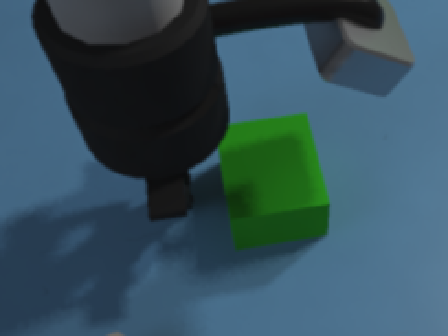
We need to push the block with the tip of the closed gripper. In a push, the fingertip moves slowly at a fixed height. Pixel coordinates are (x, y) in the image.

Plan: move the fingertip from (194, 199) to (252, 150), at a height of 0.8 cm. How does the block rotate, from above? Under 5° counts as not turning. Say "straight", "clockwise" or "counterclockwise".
clockwise
